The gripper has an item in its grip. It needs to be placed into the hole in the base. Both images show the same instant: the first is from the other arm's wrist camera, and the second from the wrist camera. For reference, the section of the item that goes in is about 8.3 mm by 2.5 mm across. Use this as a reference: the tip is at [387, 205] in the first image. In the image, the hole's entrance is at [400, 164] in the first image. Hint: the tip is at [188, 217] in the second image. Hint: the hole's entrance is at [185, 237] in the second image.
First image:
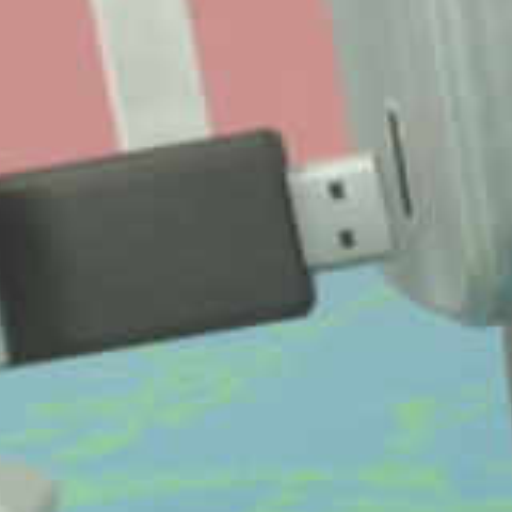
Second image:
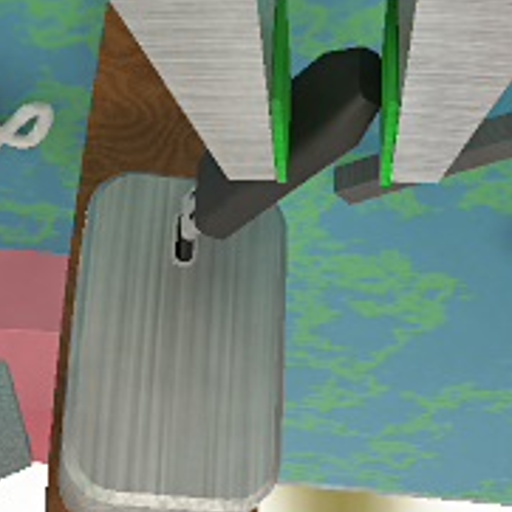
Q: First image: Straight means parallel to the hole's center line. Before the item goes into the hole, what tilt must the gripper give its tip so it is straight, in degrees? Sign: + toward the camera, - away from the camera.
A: -21°
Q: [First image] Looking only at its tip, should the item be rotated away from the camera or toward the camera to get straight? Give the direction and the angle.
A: Away from the camera, 21°
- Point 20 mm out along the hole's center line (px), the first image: [132, 210]
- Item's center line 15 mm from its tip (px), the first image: [190, 239]
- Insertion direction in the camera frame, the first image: [0.92, -0.22, 0.34]
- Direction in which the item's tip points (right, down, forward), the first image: [0.99, -0.17, -0.01]
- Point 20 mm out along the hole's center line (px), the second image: [210, 173]
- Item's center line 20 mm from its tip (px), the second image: [261, 158]
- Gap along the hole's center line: 1.5 mm
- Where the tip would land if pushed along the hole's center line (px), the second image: [186, 221]
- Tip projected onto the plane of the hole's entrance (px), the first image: [406, 201]
